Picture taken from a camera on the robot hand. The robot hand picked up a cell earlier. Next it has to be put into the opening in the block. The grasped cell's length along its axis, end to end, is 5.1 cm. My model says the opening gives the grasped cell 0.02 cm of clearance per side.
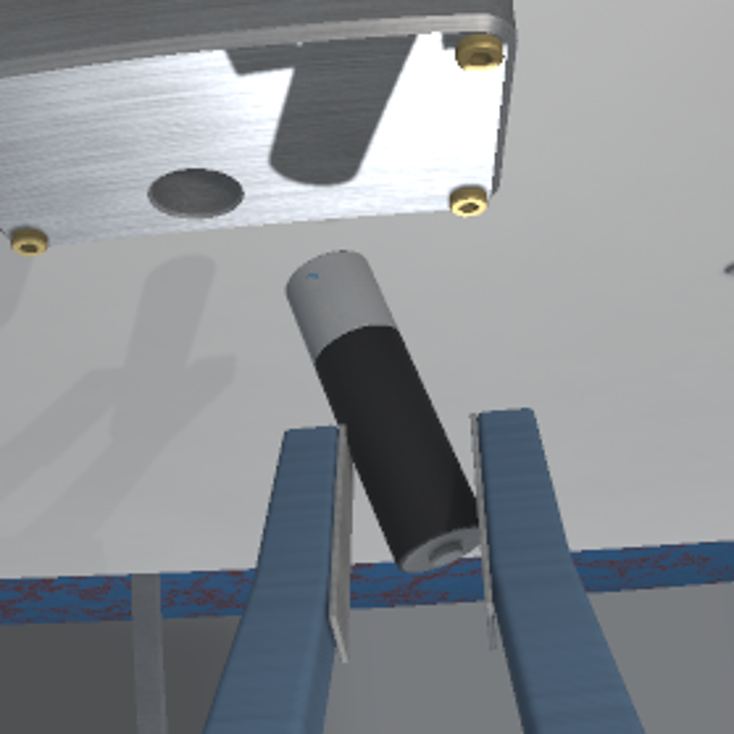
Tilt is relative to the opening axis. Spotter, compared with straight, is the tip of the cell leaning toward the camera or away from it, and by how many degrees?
Away from the camera, 10°
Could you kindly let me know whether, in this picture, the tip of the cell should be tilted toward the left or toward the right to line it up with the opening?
The tip should be tilted toward the right.
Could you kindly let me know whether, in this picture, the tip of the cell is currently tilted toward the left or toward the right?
The tip is tilted toward the left.
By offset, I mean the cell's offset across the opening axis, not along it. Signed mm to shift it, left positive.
21.2 mm
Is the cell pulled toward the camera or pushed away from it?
pushed
